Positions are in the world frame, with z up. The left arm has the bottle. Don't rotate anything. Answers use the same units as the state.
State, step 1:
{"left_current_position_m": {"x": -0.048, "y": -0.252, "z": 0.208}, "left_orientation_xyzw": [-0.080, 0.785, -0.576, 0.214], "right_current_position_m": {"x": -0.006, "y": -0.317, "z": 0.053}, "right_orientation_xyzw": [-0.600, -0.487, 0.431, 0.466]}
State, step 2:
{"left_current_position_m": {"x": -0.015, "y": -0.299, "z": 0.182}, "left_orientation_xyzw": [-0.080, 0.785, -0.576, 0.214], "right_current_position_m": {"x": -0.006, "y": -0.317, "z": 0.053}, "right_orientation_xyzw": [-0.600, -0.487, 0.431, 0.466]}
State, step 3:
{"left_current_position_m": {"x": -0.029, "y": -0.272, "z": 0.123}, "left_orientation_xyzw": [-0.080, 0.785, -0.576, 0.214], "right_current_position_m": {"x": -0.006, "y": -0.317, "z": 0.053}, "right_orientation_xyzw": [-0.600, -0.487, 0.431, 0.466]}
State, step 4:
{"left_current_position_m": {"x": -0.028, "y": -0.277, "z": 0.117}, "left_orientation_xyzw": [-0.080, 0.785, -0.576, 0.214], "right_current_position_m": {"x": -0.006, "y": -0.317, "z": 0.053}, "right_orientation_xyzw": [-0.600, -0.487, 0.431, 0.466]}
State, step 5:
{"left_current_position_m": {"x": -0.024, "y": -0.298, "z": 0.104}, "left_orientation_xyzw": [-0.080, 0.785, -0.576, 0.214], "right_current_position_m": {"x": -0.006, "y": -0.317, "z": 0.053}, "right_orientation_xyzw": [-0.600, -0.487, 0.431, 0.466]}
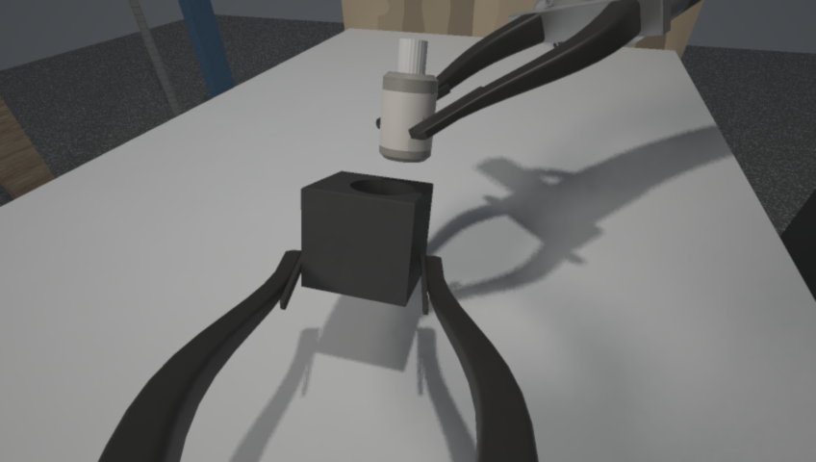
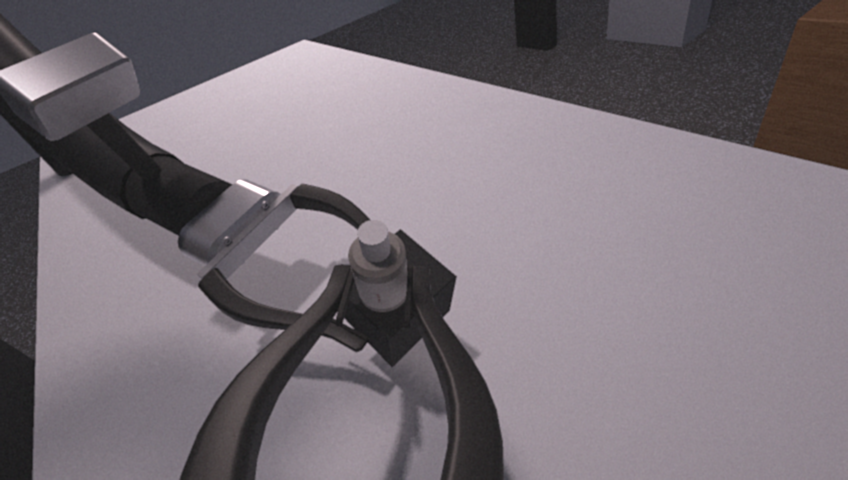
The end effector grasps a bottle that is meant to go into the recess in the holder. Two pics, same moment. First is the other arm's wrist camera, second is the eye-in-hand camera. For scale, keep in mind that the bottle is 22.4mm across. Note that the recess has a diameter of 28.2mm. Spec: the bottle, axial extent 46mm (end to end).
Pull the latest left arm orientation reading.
[-0.080, 0.785, -0.576, 0.214]
